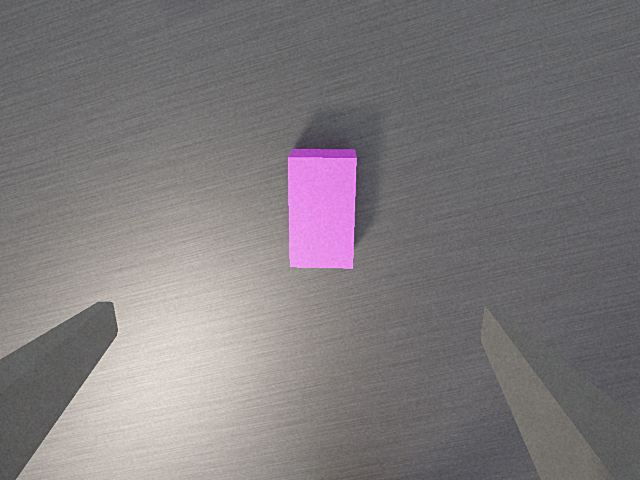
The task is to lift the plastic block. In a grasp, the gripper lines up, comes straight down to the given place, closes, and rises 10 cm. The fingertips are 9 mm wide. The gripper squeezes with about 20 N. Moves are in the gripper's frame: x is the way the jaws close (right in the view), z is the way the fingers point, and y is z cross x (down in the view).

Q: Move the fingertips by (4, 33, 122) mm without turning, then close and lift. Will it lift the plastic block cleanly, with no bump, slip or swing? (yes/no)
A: yes
